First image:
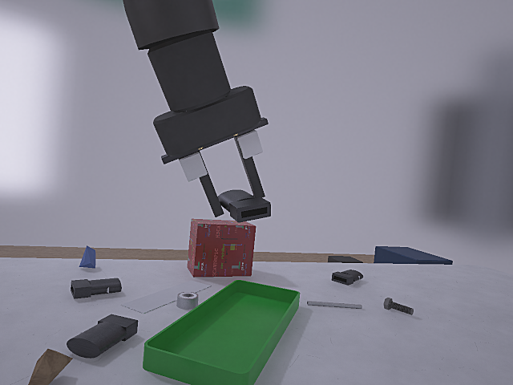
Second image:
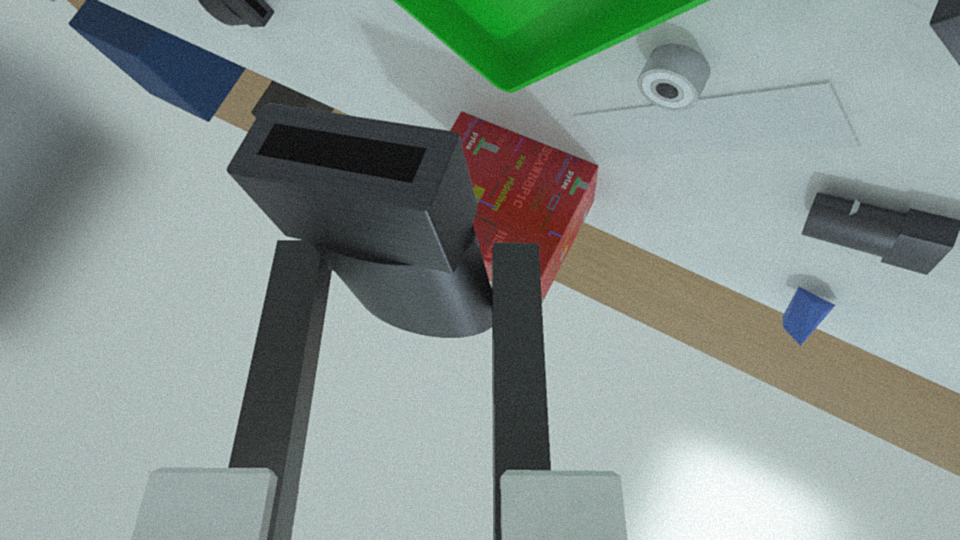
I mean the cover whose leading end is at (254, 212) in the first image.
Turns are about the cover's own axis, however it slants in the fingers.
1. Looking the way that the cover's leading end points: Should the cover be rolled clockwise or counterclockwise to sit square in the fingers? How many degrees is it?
clockwise, 17.0 deg
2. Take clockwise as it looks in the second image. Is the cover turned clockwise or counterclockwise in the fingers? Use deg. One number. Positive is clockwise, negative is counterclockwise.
+17.0
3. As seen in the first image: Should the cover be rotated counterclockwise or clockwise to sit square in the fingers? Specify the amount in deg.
counterclockwise, 17.0 deg
